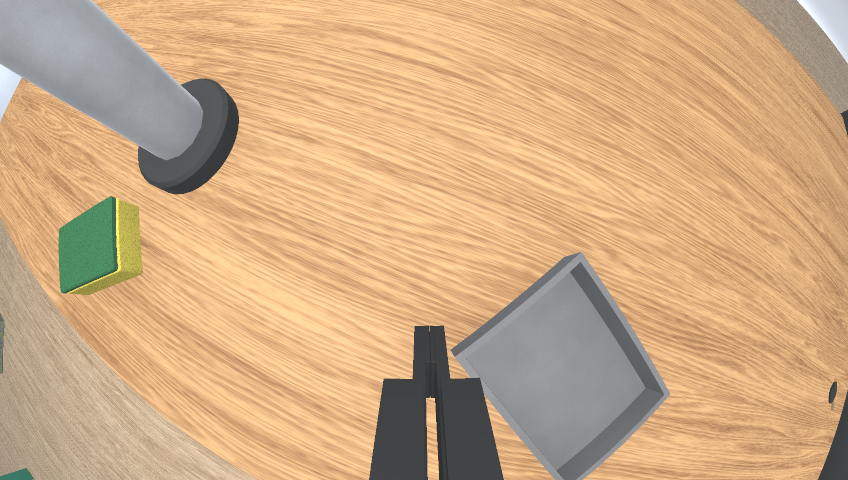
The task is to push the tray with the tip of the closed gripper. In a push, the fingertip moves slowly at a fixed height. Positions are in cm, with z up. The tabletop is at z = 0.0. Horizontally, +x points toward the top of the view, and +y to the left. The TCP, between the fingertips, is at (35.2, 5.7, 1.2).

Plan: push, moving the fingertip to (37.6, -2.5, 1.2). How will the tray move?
It slides, and turns clockwise by about 40° (seen from above).

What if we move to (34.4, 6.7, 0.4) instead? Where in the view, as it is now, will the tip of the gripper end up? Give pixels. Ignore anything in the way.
(411, 355)

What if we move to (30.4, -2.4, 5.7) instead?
(602, 442)
